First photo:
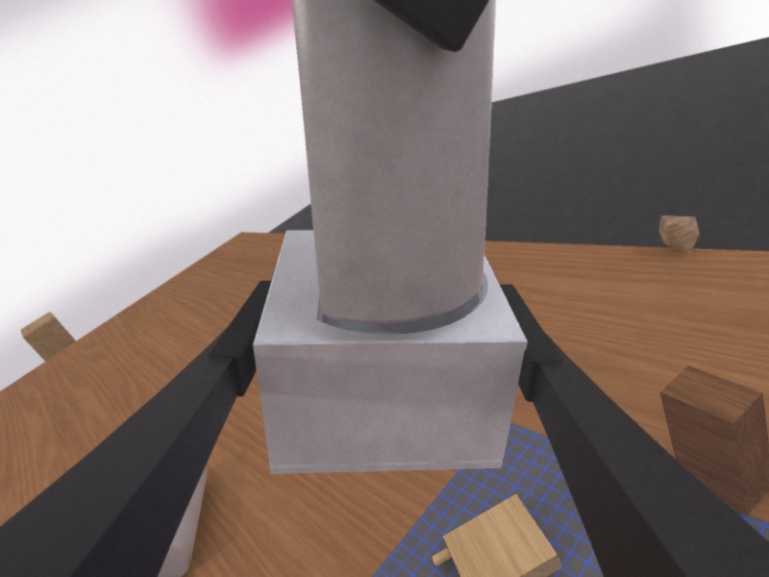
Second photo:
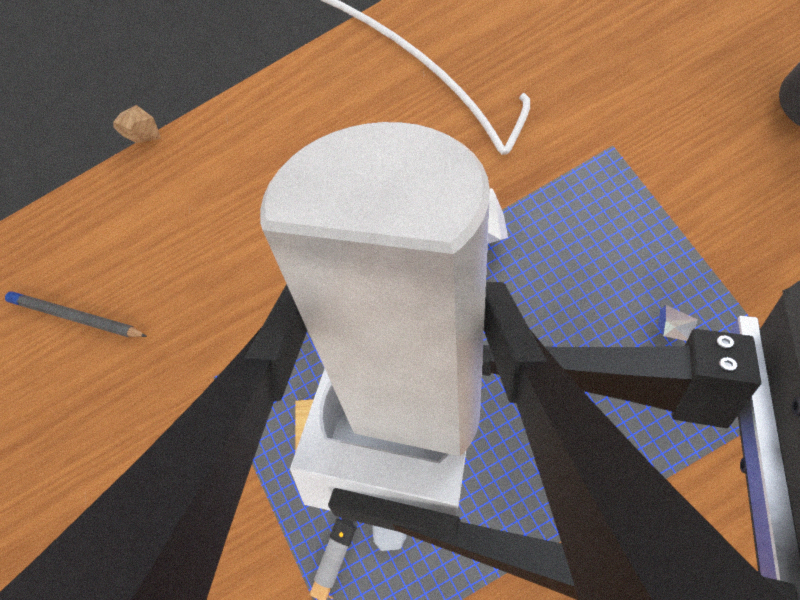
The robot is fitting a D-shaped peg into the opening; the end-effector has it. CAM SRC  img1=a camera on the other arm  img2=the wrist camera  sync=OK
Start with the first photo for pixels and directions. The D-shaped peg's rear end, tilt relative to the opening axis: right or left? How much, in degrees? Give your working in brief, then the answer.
Leading end at [385, 281]
30 mm back along its center line: [379, 129]
If it were straight, that would be at [389, 133]
The difference has a component of 9.7 px left
At about 5.6 px/mm, that's 9.7 / 5.6 = 1.7 mm
Its rear end leans asin(1.7 / 30) = 3° that way, so its leading end points right
Answer: 3 degrees left
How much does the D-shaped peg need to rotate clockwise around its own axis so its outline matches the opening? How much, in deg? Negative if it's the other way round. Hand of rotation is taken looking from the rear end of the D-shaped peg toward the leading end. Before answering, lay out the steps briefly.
Across its leading end, its midline runs from [316, 283] to [454, 279]
Matched to the opening, that would run from [316, 285] to [454, 278]
So it's rolled about 3° clockwise
Answer: -3
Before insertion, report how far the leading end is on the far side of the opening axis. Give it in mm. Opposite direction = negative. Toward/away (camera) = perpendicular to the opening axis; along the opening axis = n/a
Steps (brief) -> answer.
The first photo: leading end at [385, 281], opening at [385, 274]
The second photo: leading end at [415, 411], opening at [391, 408]
Let g be the gap along the axis, d the offset away from the first photo's camera, and s the offset to the right in the first photo
s ≈ 0.0 mm
In the first photo it looks -1.4 mm out along the axis: 0.88 g + 0.48 d = -1.4
In the second photo it looks 7.3 mm across the axis (right is positive): -0.97 d + 0.26 s = 7.3
Solving: g = 2.5 mm, d = -7.5 mm
Answer: -7.5
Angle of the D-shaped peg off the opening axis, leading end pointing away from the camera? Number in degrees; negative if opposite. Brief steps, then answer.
Leading end at [385, 281]
30 mm back along its center line: [379, 129]
If it were straight, that would be at [389, 133]
The difference has a component of 4.7 px farther from the camera
At about 1.33 px/mm, that's 4.7 / 1.33 = 3.5 mm
Its rear end leans asin(3.5 / 30) = 7° that way, so its leading end points closer to the camera
Answer: -7
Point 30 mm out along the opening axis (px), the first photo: [389, 137]
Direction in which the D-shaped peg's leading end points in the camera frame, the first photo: [0.03, 0.91, 0.40]
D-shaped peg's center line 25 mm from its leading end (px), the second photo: [407, 372]
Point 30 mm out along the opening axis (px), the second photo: [392, 358]
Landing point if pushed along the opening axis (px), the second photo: [414, 415]
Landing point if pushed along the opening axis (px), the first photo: [385, 292]
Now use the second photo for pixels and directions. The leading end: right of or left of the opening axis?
Right
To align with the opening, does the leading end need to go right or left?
Left
